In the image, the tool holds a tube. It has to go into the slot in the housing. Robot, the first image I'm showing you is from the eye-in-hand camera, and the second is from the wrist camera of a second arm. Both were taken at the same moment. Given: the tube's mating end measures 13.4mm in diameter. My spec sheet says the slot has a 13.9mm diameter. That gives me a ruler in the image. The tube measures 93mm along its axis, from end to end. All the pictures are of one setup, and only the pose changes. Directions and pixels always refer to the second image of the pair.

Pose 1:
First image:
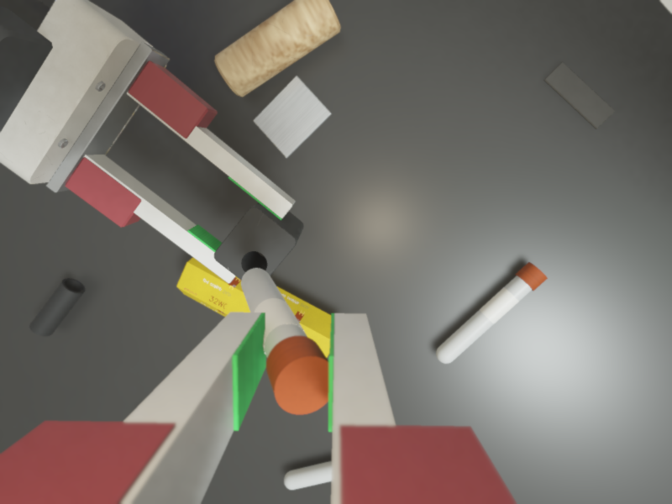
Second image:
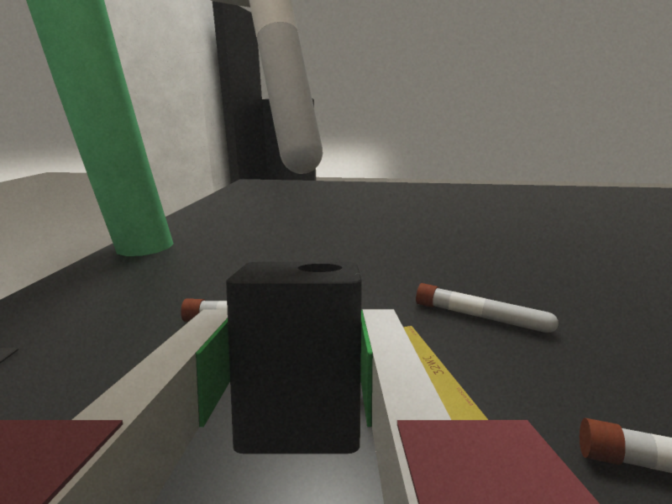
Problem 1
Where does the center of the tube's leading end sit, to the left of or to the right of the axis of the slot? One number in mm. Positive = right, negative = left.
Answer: -4

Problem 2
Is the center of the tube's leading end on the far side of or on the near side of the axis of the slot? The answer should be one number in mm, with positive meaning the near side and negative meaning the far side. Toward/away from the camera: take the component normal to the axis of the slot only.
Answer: -4

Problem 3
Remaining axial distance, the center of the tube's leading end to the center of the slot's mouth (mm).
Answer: 29 mm

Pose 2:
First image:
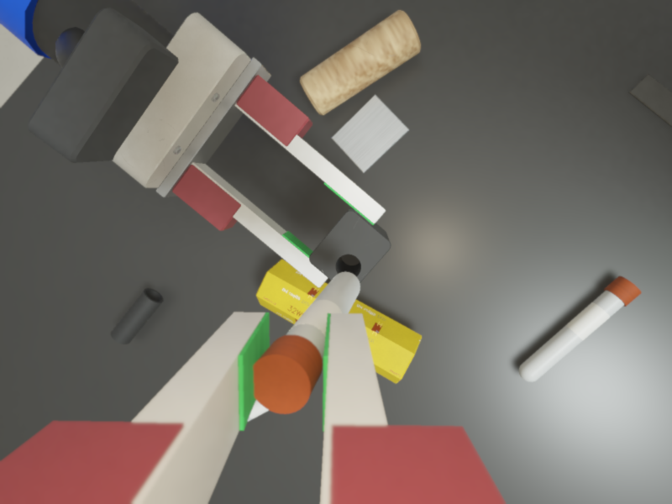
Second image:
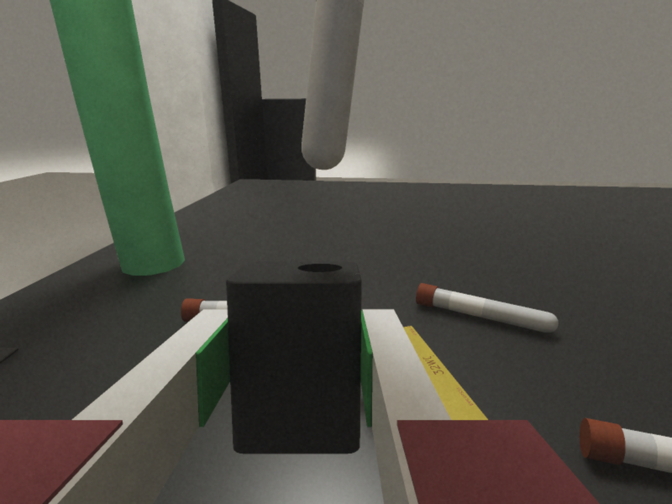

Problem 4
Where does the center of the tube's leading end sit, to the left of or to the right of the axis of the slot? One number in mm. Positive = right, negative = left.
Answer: 0

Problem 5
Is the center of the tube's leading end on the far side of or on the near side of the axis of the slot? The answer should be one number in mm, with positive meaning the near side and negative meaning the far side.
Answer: -2

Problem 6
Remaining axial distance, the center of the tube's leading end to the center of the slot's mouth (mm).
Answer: 30 mm
